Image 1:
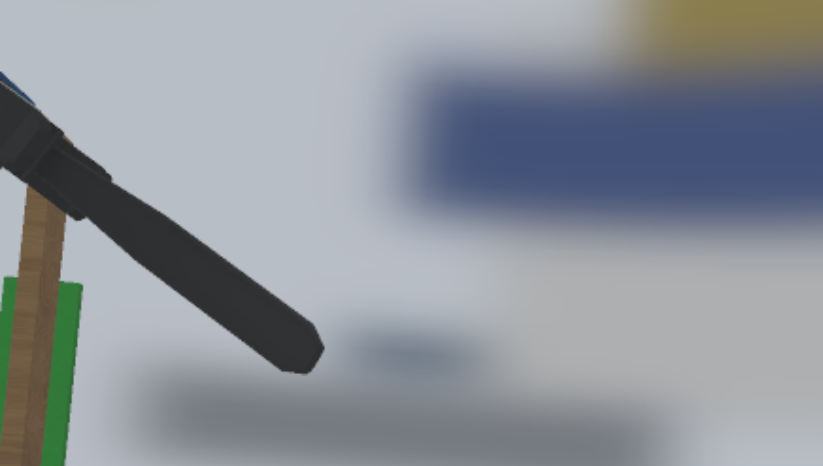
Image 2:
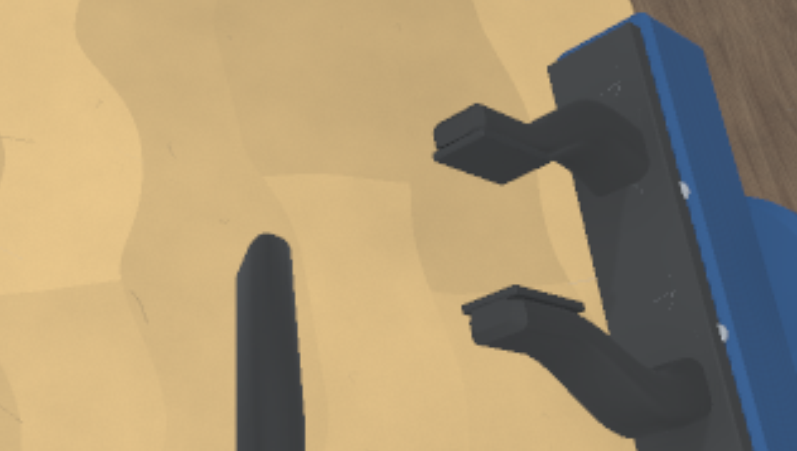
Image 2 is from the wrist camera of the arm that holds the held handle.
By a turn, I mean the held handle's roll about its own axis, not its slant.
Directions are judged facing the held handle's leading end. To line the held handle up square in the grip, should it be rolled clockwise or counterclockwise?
Clockwise
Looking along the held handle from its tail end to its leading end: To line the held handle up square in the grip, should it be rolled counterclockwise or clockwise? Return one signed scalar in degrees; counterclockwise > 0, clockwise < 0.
20.1
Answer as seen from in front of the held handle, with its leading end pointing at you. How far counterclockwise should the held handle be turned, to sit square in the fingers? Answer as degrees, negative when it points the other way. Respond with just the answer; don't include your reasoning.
-20.1
